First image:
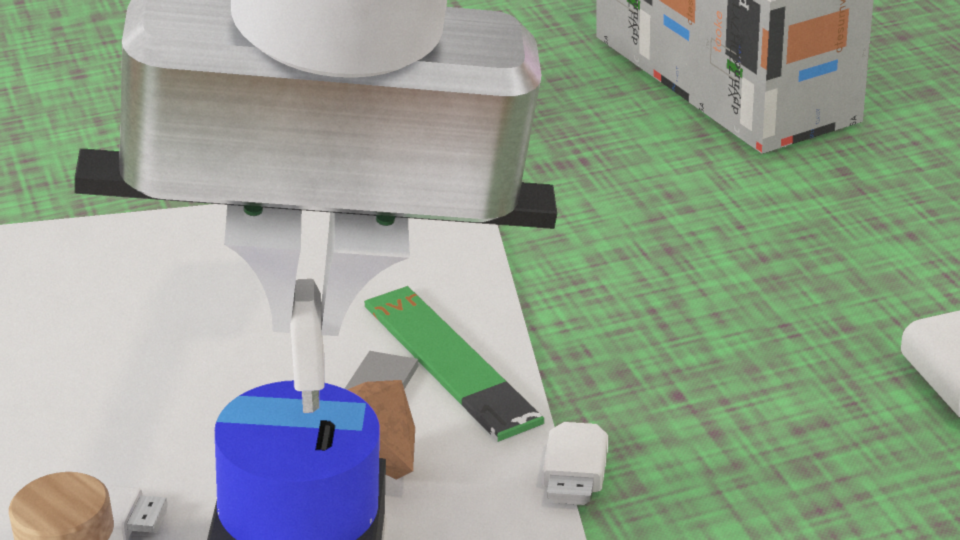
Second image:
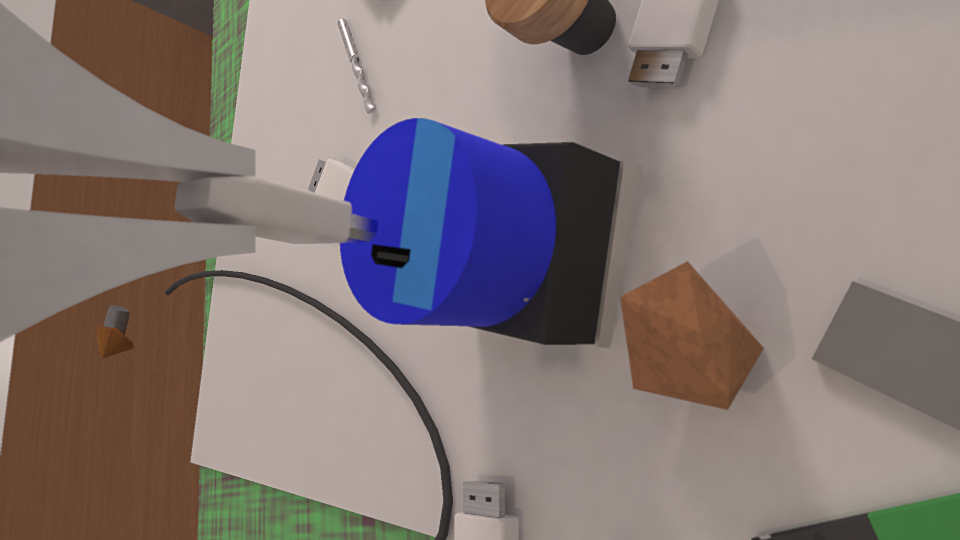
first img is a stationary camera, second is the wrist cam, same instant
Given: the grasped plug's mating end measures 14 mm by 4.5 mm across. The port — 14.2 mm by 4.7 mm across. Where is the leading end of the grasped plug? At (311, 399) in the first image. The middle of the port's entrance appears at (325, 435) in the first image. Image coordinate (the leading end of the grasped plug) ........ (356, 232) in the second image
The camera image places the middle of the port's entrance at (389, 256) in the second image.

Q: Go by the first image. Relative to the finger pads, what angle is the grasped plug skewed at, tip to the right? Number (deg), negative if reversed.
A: 8
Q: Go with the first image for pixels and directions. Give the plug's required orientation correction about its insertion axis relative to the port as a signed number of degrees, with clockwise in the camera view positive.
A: 6°
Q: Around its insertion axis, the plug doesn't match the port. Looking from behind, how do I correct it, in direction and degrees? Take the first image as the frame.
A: Clockwise by 6°
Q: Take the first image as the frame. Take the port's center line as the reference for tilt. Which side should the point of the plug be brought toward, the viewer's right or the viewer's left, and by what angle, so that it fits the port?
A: The viewer's left, 3°
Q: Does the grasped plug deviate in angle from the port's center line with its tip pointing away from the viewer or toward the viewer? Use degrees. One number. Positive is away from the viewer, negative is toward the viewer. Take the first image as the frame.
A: -3
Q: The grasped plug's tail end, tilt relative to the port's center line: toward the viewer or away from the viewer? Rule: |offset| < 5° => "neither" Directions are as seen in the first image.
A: neither
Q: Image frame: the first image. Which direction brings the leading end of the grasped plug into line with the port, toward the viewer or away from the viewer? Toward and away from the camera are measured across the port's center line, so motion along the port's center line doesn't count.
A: Toward
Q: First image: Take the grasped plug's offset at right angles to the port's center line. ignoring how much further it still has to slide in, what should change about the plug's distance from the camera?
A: make it closer
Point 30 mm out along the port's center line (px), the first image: (326, 350)
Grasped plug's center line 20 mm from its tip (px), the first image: (307, 340)
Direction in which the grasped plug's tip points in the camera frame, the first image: [0.01, 0.86, 0.50]
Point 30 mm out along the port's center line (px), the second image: (271, 241)
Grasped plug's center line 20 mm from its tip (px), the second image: (275, 213)
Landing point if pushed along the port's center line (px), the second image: (396, 238)
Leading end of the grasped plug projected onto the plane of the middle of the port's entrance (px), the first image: (311, 430)
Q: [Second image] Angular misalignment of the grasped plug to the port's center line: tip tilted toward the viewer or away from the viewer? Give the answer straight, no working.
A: Away
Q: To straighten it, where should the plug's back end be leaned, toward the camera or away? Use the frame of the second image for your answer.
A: It should be leaned away from the camera.
